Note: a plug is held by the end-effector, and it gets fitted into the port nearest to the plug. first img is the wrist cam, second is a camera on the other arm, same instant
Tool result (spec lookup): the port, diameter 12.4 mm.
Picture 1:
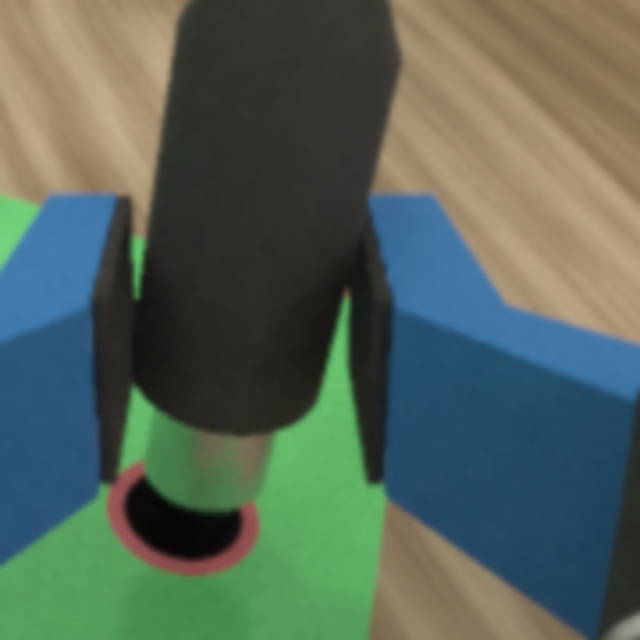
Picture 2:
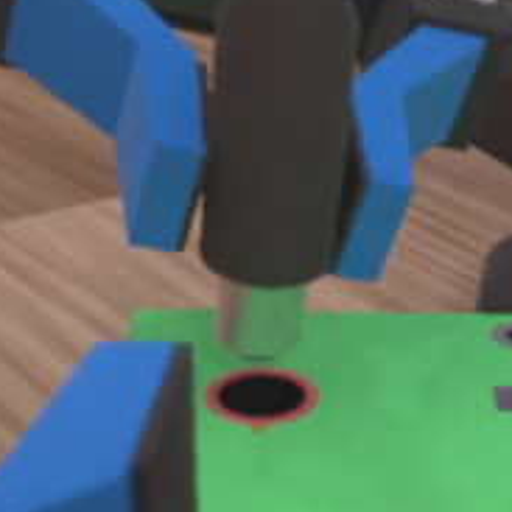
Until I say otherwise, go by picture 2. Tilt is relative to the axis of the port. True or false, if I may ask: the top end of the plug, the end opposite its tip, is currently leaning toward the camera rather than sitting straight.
True
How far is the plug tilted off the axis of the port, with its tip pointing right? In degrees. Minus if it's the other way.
-4
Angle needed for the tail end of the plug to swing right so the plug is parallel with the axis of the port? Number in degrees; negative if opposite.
-4
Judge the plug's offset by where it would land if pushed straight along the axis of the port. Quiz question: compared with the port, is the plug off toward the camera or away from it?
Away from it
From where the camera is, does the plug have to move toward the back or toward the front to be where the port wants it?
front
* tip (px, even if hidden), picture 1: [203, 479]
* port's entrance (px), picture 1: [183, 513]
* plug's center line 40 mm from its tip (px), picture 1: [274, 118]
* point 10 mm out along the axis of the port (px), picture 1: [203, 450]
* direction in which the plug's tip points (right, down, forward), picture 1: [-0.16, 0.90, 0.40]
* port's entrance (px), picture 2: [261, 395]
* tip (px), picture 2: [256, 344]
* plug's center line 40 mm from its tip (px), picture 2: [283, 72]
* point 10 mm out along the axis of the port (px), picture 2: [262, 330]
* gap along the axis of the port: 7.2 mm
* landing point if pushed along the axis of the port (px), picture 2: [256, 391]
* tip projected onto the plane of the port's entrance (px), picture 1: [188, 524]
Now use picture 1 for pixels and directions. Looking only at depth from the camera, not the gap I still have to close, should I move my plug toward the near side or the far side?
Toward the far side.
